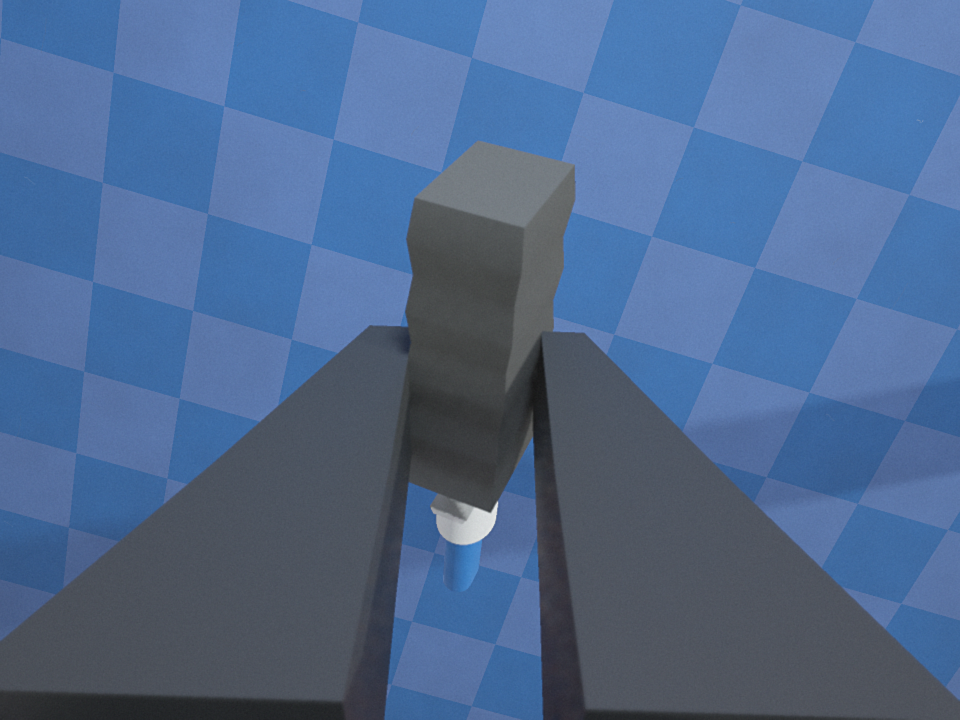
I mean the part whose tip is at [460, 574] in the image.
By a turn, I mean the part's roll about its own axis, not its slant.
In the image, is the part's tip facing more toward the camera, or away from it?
Away
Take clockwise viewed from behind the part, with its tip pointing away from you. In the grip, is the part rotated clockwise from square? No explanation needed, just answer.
Yes
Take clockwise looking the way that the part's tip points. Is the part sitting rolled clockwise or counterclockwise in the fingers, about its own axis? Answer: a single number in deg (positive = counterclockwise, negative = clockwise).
-22
